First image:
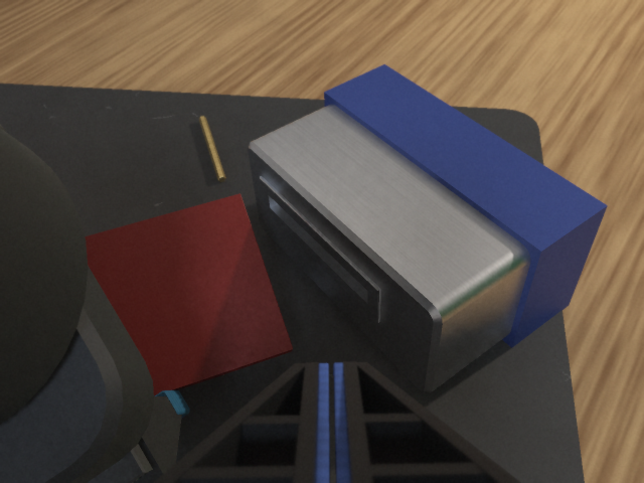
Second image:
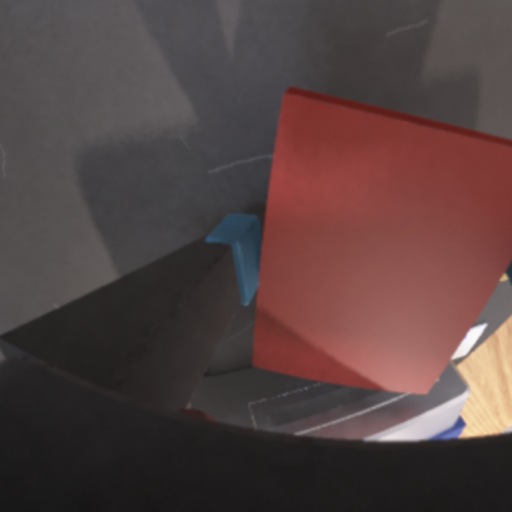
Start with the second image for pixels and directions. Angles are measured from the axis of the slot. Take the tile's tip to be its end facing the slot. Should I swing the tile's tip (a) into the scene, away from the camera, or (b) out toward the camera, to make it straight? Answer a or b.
a
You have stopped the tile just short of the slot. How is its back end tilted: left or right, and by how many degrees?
Right, 16°
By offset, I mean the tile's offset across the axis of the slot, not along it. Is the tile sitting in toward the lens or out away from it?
in
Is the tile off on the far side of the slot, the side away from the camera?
No
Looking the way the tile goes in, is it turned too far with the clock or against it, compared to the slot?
With it
